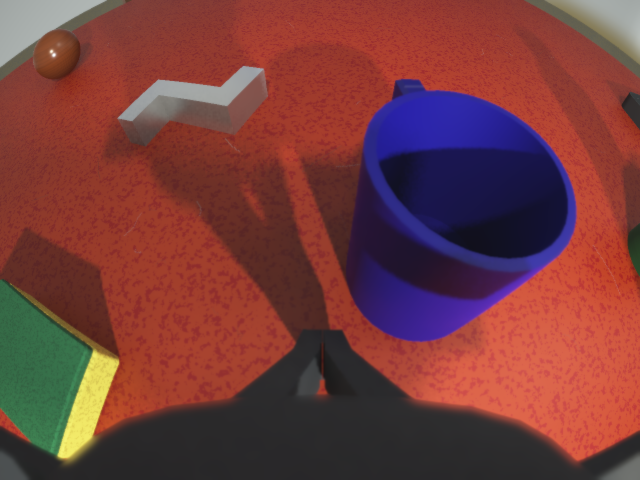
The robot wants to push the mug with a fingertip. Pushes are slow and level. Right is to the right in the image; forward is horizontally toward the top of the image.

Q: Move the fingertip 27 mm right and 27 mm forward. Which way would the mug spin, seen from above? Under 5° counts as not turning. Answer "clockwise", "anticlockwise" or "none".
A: none

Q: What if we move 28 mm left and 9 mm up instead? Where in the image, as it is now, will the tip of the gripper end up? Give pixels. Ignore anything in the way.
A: (251, 341)
